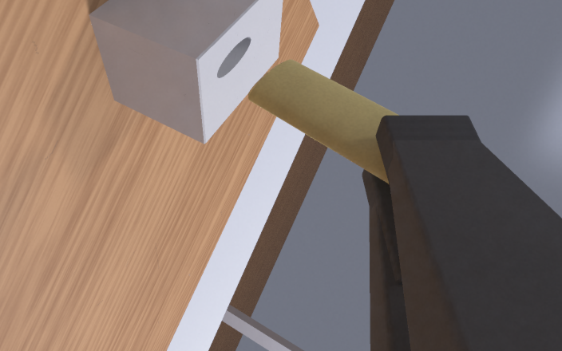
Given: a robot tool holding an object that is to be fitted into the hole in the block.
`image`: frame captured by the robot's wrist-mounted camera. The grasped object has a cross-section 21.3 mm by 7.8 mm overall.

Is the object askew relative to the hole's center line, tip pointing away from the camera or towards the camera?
away
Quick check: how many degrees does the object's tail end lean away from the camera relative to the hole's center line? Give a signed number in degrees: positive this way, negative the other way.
-6
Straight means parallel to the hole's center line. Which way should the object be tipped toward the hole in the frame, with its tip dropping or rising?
dropping
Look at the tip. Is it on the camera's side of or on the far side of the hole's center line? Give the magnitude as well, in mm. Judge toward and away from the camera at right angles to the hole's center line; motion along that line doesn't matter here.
camera's side, 19.0 mm
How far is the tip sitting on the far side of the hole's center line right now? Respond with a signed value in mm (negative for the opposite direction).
-19.0
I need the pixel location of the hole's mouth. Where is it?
(234, 57)
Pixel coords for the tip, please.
(268, 77)
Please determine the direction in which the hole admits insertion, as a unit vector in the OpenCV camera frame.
[-0.85, -0.40, 0.35]
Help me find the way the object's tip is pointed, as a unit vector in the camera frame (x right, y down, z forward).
[-0.75, -0.50, 0.43]
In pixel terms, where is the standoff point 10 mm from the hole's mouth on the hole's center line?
(259, 67)
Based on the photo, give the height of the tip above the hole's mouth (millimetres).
21.1 mm
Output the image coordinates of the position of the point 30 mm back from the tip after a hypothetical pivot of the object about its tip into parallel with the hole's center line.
(366, 117)
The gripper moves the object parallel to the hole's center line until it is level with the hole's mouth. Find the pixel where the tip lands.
(208, 53)
